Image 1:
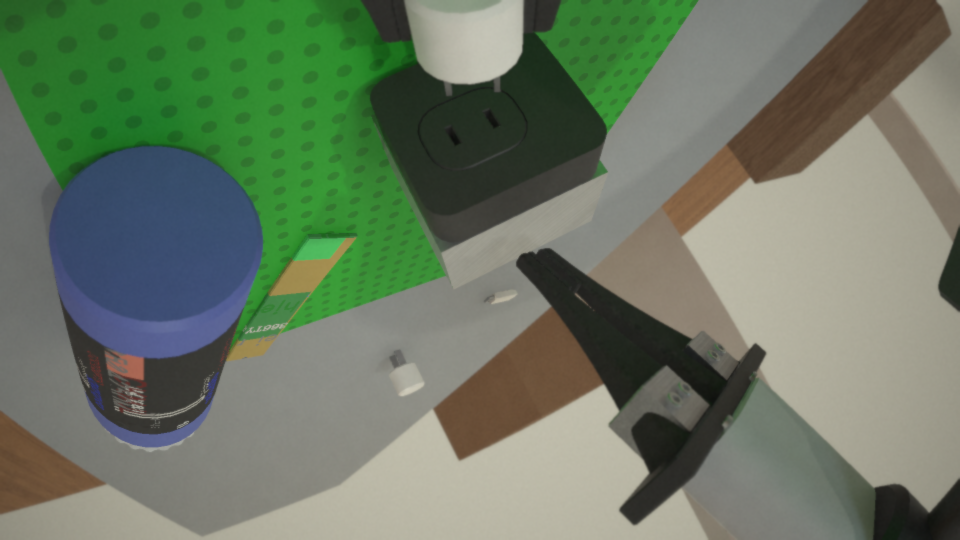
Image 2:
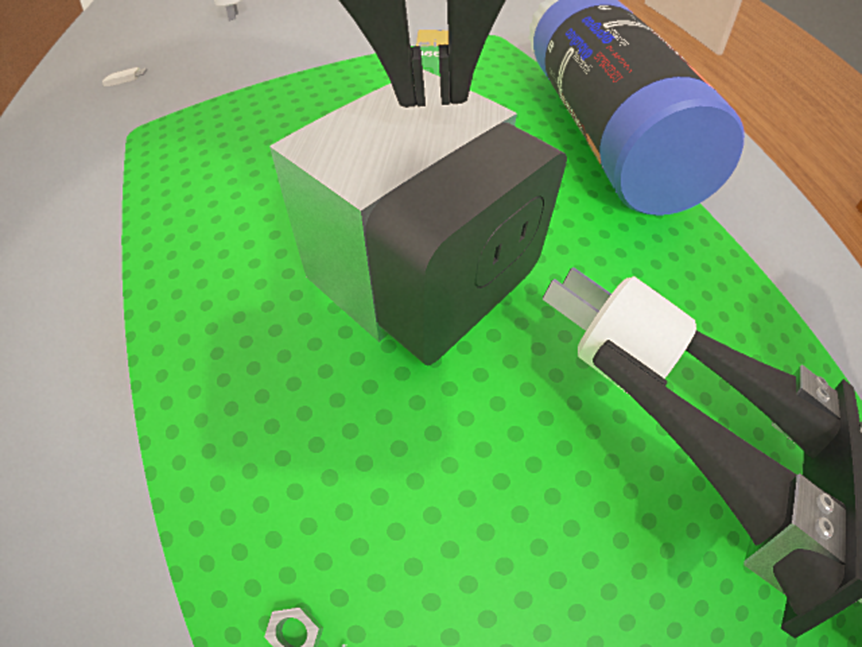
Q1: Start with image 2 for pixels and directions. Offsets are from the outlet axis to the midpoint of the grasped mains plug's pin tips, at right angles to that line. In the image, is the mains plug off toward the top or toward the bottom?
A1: Bottom
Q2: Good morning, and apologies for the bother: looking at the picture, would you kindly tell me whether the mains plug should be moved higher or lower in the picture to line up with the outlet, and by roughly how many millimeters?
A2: Higher, by 2 mm
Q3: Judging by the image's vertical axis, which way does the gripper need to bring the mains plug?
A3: Up
